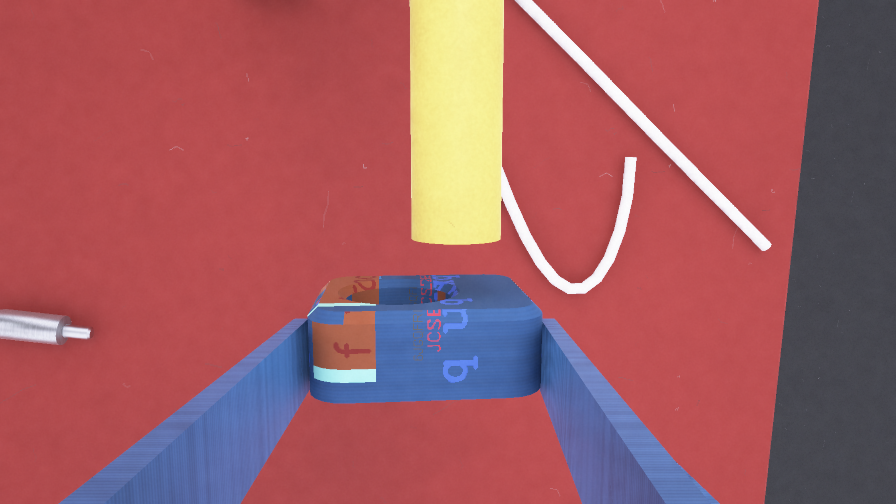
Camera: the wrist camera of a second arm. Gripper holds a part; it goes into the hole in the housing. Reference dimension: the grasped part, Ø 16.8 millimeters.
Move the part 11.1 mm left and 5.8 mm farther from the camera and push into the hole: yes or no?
Yes. It's already straight, so go ahead.
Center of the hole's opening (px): (399, 290)
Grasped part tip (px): (456, 238)
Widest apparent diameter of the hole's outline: 106 px
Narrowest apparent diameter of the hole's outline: 22 px
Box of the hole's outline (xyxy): [345, 280, 451, 302]
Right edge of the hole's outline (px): (451, 290)
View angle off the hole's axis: 78 deg
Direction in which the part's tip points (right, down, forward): [0.00, 0.99, 0.16]
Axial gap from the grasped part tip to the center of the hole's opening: 11.3 mm
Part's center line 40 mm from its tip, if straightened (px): (456, 16)
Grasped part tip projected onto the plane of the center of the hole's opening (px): (455, 296)
